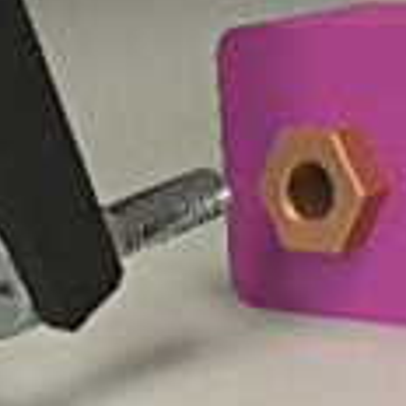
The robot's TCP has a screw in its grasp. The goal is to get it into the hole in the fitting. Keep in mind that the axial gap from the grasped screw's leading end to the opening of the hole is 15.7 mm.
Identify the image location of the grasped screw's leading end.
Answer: [211, 191]
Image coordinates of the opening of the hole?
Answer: [306, 192]
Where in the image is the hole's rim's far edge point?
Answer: [284, 198]
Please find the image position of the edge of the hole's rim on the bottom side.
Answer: [314, 221]
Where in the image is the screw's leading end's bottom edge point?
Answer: [218, 216]
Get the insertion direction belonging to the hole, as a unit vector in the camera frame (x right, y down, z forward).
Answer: [0.67, -0.34, 0.66]
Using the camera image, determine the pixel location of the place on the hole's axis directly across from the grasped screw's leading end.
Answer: [222, 217]
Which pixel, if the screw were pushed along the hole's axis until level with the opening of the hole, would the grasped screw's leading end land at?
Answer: [295, 168]
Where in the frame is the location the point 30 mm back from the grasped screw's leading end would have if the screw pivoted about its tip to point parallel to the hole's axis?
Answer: [22, 243]
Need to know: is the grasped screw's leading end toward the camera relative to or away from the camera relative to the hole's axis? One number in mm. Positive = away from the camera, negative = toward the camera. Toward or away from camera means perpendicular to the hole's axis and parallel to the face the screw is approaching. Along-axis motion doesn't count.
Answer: 1
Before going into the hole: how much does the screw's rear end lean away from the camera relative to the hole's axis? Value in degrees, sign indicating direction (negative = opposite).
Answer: -3
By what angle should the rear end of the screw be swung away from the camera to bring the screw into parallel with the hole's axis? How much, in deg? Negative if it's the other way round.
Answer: 3
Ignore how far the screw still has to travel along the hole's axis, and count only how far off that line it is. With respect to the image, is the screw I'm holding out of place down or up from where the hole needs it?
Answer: up
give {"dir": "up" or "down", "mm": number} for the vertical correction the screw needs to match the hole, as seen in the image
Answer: {"dir": "down", "mm": 3}
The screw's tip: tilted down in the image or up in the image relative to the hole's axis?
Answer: Up
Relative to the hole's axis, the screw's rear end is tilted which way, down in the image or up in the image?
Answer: Down
